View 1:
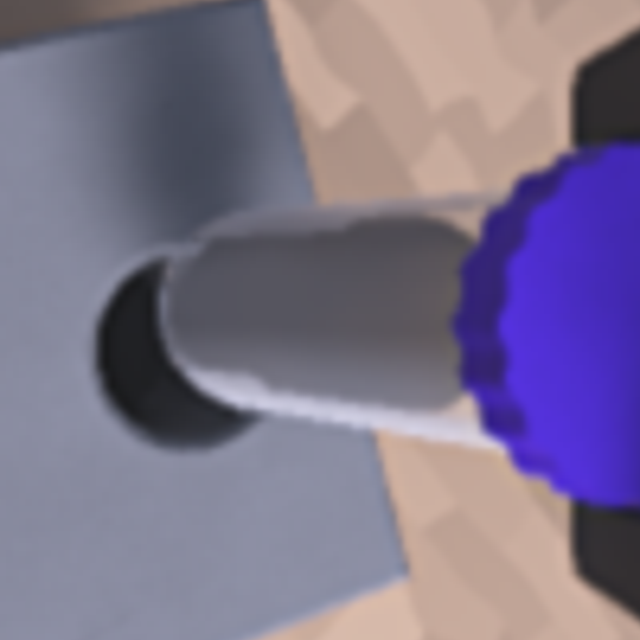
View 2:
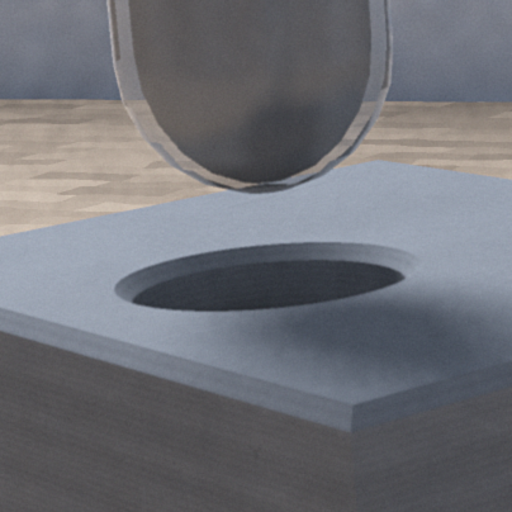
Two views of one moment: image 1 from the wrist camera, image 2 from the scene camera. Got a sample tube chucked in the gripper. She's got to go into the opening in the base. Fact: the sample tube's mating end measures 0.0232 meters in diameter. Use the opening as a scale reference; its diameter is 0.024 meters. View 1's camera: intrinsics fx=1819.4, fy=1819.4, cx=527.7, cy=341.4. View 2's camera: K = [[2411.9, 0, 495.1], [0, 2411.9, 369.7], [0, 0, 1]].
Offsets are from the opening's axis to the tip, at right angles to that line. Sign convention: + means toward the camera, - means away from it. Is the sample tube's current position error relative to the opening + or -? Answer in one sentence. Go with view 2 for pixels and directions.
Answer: The error is +.
